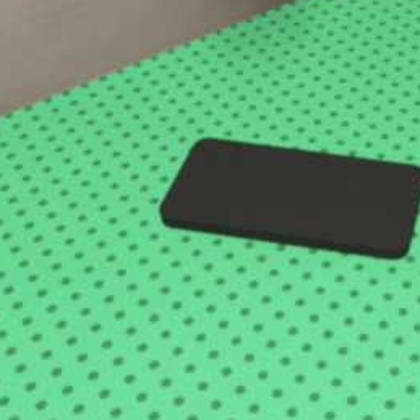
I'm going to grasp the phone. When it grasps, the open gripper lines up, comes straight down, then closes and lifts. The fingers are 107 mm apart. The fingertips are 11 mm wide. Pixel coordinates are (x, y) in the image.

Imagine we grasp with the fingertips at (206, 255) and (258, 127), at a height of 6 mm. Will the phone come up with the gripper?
Yes
